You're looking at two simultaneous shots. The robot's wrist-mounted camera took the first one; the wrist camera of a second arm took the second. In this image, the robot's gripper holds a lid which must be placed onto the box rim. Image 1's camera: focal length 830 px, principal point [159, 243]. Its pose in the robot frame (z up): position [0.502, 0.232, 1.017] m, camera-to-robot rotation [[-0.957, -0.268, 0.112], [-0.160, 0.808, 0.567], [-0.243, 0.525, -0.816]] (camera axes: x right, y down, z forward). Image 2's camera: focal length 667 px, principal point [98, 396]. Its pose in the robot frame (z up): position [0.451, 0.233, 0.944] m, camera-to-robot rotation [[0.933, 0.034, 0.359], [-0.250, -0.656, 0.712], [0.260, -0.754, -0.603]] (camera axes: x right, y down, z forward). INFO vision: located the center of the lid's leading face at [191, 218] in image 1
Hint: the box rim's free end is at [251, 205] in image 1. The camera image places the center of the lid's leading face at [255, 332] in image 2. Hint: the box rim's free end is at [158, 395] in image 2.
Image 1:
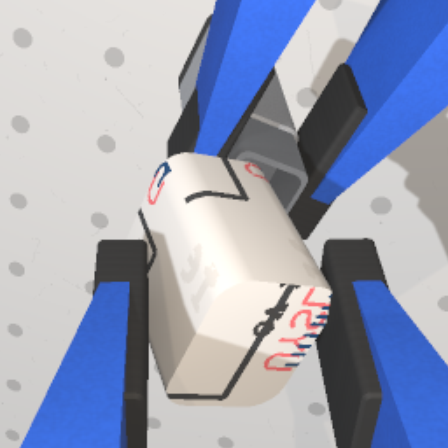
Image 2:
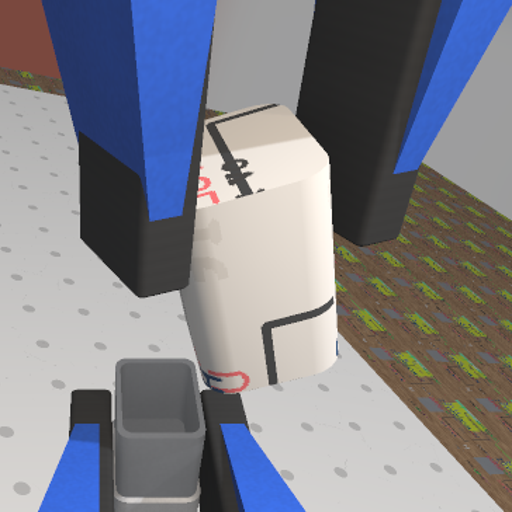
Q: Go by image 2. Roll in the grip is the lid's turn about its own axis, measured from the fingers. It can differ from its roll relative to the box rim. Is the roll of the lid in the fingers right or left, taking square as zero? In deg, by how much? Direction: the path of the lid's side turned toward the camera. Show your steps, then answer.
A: Across its leading end, its midline runs from [193, 348] to [319, 316]
Square in the fingers, that would run from [202, 361] to [307, 305]
So it's rolled about 22° left
So: 22° left
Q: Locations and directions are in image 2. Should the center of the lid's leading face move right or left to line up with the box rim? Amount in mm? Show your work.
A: Leading end at [255, 332], box rim at [158, 395]
Gap along the axis ≈ 15.5 mm
Pushed straight on, it lands at [242, 401]
Its miss has a component of 83.7 px right
Scale that way ≈ 5.58 px/mm
Offset = 83.7 / 5.58 = 15.0 mm
So: 15.0 mm left
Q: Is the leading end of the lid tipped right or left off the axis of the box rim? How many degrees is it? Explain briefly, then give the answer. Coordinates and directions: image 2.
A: Leading end at [255, 332]
30 mm back along its center line: [230, 160]
If it were straight, that would be at [291, 154]
The difference has a component of 59.8 px left
At about 7.55 px/mm, that's 59.8 / 7.55 = 7.9 mm
Its tail end leans asin(7.9 / 30) = 15° that way, so its leading end points right
So: 15° right
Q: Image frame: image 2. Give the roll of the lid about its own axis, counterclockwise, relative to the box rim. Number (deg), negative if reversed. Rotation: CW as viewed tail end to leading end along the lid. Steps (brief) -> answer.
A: Across its leading end, its midline runs from [193, 348] to [319, 316]
Matched to the box rim, that would run from [193, 346] to [320, 319]
So it's rolled about 4° counterclockwise
So: 4
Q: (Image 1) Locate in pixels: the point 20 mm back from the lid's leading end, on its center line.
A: [226, 296]
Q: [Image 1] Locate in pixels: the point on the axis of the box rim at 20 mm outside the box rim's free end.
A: [264, 265]
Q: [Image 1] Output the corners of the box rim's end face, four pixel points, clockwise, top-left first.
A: [242, 148], [312, 175], [260, 257], [194, 234]
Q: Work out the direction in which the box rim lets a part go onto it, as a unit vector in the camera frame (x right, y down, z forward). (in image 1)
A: [-0.02, -0.58, 0.82]
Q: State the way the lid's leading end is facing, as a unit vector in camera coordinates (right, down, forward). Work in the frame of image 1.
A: [-0.26, -0.65, 0.71]
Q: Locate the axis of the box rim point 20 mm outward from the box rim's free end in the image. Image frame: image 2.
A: [165, 305]
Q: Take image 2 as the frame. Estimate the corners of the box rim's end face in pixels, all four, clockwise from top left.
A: [115, 358], [194, 358], [207, 438], [117, 438]
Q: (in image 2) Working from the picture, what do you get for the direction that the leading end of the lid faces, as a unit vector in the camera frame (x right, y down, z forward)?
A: [0.27, 0.72, 0.64]
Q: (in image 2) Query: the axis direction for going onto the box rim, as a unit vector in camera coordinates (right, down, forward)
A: [0.00, 0.74, 0.68]
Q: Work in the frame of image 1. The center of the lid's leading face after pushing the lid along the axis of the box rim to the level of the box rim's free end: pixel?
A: [186, 173]
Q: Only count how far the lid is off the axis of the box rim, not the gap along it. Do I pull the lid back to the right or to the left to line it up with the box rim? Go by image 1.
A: right
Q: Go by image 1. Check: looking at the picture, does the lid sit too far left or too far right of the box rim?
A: Too far left
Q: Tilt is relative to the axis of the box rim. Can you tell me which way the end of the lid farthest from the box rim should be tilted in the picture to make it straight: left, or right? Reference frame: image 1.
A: Left
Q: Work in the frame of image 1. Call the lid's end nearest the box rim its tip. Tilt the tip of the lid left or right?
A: Right
